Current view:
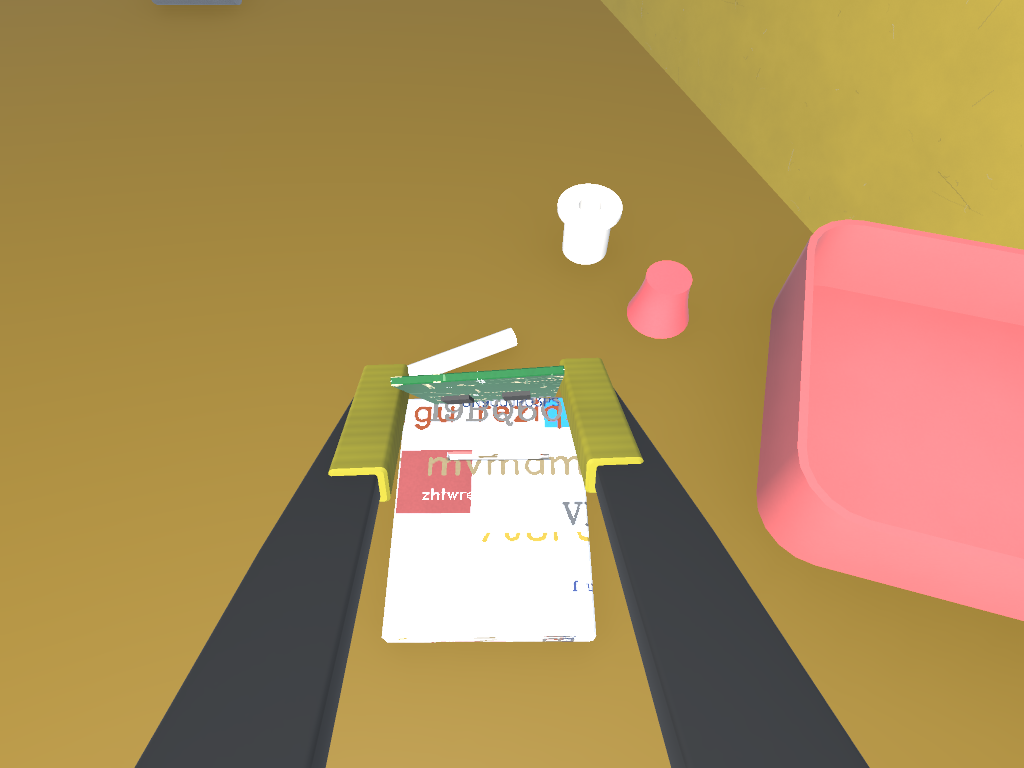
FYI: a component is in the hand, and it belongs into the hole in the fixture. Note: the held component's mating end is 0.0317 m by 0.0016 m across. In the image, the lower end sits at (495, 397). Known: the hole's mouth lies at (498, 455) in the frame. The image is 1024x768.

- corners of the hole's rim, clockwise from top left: (448, 453), (548, 452), (549, 458), (448, 459)
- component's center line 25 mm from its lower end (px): (487, 388)
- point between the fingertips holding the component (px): (484, 375)
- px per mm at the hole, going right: 3.1

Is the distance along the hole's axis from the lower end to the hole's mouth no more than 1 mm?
no
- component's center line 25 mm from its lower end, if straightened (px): (491, 341)
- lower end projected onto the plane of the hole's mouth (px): (498, 458)

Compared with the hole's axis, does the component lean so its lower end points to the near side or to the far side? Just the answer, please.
far side

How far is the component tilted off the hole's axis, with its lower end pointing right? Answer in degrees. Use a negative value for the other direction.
3

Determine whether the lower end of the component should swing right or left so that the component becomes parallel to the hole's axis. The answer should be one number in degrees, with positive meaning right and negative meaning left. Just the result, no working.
-3

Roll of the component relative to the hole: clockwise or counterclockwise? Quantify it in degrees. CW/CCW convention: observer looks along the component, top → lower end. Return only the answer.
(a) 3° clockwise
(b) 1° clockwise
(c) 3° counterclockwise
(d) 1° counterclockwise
c

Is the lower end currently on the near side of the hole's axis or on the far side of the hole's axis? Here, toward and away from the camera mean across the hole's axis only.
near side

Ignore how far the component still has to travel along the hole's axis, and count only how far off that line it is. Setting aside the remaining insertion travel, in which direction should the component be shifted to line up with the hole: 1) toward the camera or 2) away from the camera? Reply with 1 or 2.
2
